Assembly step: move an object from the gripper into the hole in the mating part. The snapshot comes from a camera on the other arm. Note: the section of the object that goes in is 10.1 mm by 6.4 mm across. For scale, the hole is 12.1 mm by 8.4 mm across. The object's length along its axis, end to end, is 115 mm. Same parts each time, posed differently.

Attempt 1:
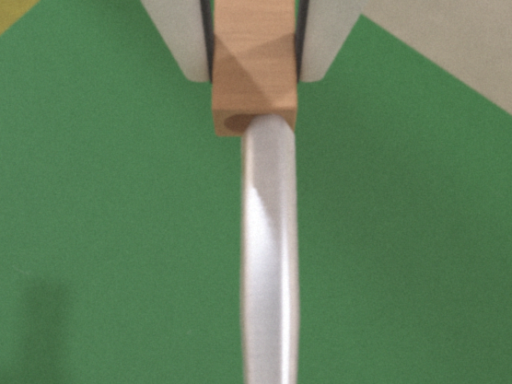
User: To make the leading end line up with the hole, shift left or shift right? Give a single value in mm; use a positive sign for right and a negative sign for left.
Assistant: -2.6
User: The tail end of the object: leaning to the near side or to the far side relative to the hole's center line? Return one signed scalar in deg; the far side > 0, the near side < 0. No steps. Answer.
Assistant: -5
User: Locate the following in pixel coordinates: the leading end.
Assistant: (267, 119)
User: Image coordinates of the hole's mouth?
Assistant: (254, 123)
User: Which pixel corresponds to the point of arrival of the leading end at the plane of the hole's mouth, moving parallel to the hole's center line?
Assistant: (267, 118)

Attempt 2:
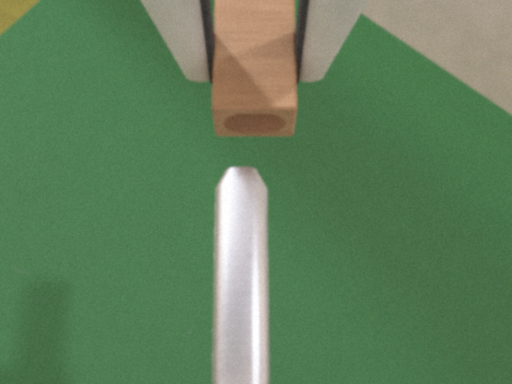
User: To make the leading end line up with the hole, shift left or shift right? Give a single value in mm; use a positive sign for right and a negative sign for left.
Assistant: 2.6
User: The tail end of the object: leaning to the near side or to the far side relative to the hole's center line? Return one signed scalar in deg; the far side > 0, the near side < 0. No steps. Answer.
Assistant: -3
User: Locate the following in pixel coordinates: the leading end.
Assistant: (241, 171)
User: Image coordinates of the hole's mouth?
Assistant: (254, 123)
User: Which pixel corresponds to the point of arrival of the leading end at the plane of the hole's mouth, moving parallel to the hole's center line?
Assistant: (241, 130)

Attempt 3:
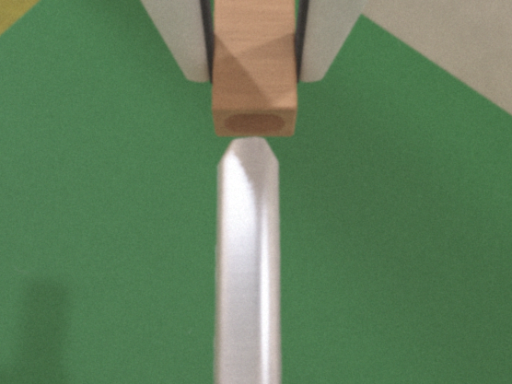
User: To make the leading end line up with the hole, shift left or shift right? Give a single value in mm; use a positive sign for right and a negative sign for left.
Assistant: 1.1
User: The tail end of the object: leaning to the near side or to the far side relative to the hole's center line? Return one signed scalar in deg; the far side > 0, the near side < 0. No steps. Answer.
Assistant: 0
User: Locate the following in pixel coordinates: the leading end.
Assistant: (248, 142)
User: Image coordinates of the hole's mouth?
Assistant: (254, 123)
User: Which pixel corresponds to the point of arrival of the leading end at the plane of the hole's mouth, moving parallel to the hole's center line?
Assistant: (248, 84)

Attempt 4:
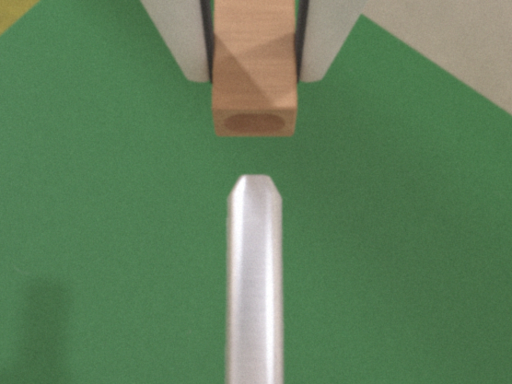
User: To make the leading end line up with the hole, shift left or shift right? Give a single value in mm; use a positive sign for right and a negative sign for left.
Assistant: 0.0
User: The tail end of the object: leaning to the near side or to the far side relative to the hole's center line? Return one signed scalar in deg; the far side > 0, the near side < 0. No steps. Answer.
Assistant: 0
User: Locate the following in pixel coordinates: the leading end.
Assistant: (254, 178)
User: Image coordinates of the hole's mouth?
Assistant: (254, 123)
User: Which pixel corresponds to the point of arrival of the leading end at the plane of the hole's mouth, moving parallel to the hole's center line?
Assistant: (254, 123)
